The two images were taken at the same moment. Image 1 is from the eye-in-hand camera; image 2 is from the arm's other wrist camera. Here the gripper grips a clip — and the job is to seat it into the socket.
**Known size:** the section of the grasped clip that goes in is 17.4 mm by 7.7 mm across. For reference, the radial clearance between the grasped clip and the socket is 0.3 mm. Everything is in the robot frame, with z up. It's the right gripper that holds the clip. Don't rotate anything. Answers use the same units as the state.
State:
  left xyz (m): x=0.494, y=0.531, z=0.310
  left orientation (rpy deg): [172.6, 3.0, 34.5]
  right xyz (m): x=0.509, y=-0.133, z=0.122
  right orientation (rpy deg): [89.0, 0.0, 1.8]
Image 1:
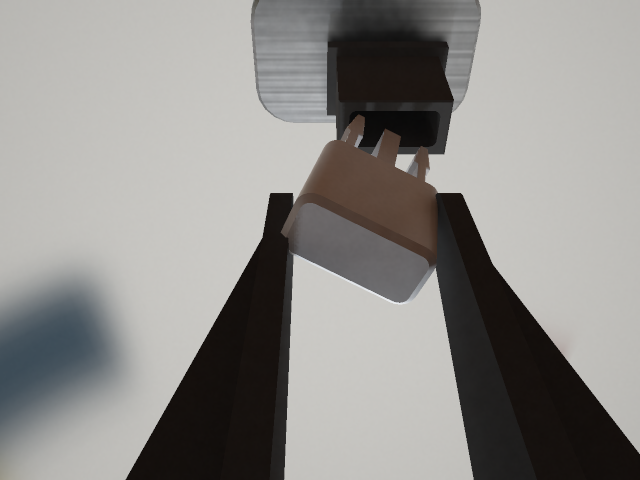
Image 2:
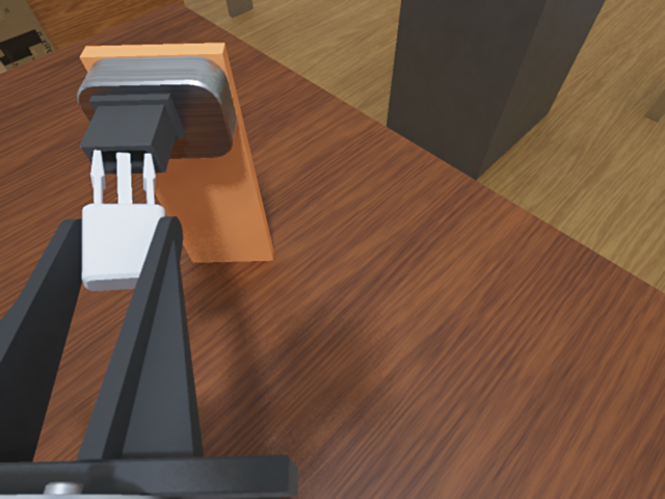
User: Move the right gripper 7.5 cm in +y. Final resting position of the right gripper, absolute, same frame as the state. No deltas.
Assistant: x=0.509, y=-0.058, z=0.122
